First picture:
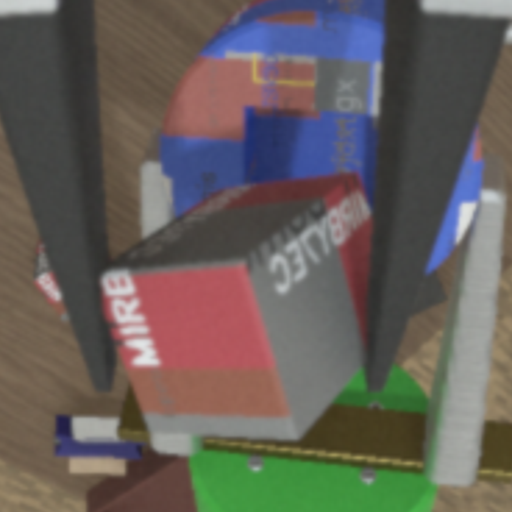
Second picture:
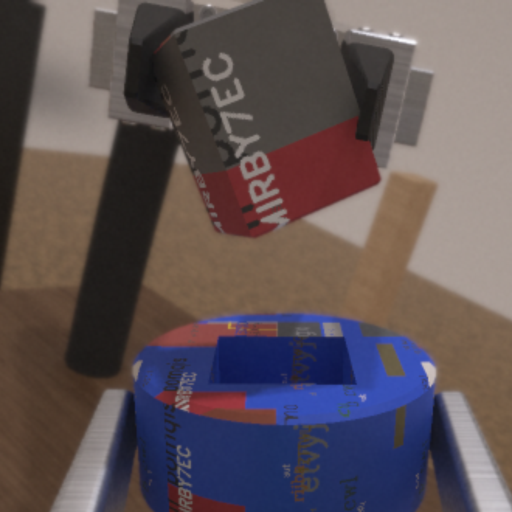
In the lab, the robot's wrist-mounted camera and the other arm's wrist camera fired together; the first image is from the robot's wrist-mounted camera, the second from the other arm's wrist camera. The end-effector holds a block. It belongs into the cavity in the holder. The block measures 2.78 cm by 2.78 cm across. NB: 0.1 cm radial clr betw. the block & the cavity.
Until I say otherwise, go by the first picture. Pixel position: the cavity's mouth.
(315, 178)

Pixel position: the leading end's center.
(309, 253)

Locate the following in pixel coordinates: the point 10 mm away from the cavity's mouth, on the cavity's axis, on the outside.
(310, 199)

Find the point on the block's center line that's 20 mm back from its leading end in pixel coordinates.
(251, 303)

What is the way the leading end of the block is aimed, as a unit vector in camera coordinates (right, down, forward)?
[0.51, -0.51, 0.69]

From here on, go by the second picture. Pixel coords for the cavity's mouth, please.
(281, 358)

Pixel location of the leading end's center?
(294, 210)

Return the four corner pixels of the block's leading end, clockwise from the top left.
(219, 233), (326, 187), (378, 184), (255, 238)

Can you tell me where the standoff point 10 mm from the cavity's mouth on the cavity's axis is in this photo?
(282, 314)

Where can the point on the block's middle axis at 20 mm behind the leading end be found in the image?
(259, 113)

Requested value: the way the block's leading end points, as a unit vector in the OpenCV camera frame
[0.35, 0.88, 0.31]

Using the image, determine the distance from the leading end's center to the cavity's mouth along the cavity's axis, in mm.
32

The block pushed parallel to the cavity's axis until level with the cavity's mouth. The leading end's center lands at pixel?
(291, 357)

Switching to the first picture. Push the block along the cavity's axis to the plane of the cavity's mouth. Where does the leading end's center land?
(326, 178)

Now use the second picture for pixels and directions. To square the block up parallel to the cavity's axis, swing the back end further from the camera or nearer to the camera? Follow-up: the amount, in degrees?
1° nearer

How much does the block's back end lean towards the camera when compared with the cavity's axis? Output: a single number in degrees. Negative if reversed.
-1

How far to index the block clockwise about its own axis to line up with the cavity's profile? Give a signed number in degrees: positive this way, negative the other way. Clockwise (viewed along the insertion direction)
20

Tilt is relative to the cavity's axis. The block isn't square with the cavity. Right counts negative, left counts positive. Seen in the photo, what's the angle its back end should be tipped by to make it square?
-21°

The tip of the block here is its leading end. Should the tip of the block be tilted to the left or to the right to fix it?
The tip should be tilted to the left.

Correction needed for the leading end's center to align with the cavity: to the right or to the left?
Left

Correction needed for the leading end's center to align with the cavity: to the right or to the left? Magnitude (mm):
2 mm left

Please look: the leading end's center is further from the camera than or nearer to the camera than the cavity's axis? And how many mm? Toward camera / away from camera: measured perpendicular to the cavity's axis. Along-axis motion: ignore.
0 mm

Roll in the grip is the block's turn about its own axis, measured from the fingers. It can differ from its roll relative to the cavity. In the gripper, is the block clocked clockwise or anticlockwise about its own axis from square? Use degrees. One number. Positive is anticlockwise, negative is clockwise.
19
